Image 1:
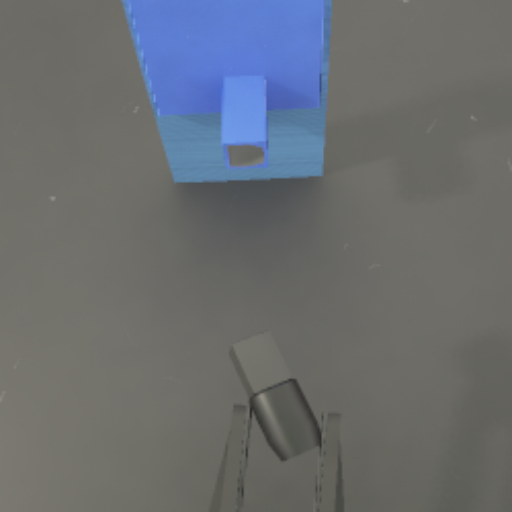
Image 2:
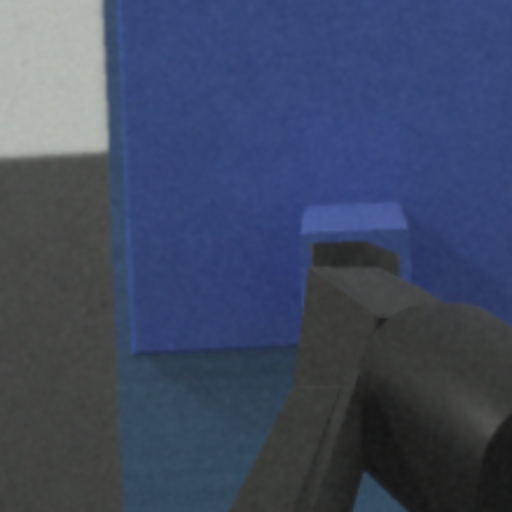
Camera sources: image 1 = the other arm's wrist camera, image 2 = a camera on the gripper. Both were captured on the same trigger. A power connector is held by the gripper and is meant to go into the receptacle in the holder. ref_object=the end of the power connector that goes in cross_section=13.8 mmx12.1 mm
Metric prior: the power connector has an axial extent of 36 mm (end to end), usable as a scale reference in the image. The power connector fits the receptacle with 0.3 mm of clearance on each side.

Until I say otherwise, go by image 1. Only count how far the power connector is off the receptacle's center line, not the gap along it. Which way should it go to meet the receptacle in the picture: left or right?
Right
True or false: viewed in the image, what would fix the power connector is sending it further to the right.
True
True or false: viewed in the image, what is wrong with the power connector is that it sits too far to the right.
False
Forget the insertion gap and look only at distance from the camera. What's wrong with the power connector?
Too close to the camera.
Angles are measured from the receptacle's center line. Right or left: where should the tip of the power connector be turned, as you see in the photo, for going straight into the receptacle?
right
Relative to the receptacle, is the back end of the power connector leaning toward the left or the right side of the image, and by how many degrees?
Toward the right side, 22 degrees
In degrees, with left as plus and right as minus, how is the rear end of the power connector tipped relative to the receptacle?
-22°
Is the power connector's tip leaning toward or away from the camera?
It's leaning toward the camera.
